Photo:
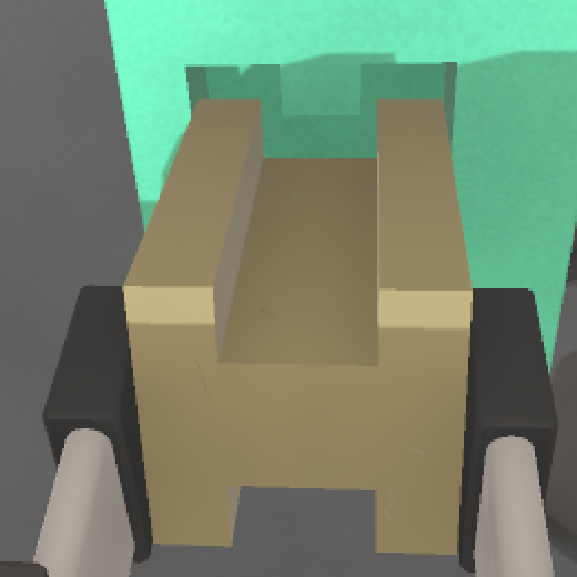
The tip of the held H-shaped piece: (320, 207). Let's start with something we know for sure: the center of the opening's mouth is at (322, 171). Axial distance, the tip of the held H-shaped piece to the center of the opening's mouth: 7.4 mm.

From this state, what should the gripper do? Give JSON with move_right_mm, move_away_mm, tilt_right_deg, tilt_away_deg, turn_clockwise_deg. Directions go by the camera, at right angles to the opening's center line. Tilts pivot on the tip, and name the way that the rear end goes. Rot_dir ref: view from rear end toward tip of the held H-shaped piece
{"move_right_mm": 0.0, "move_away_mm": 0.6, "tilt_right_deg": 1, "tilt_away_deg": 13, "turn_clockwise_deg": 0}
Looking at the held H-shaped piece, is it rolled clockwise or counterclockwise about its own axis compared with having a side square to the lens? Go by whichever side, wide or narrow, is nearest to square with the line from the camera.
Counterclockwise
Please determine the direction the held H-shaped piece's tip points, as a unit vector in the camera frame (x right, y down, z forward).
[0.09, -0.46, 0.88]
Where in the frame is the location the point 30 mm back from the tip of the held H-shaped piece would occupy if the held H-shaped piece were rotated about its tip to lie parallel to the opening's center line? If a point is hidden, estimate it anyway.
(311, 414)
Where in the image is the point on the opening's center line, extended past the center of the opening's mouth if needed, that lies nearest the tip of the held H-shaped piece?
(320, 211)
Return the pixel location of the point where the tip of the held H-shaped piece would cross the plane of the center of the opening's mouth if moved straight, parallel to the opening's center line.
(322, 167)
